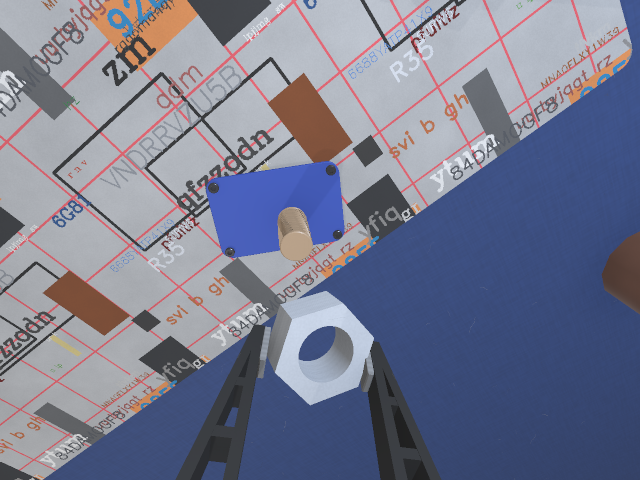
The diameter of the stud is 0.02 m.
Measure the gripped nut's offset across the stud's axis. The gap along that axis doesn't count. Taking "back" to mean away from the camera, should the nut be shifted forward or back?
back

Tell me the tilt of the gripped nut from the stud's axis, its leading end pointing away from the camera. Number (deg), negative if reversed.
16

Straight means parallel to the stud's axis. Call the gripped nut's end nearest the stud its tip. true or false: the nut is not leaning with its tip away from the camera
false

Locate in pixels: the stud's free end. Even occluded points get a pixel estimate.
[296, 246]

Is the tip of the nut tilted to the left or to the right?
The tip is tilted to the left.

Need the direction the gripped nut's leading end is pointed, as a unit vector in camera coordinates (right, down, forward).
[-0.32, -0.12, 0.94]

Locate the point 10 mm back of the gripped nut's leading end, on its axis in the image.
[319, 346]

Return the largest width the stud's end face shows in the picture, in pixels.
31

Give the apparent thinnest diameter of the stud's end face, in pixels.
28

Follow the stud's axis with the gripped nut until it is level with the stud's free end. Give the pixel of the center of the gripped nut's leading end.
[296, 244]

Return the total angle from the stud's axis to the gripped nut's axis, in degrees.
21
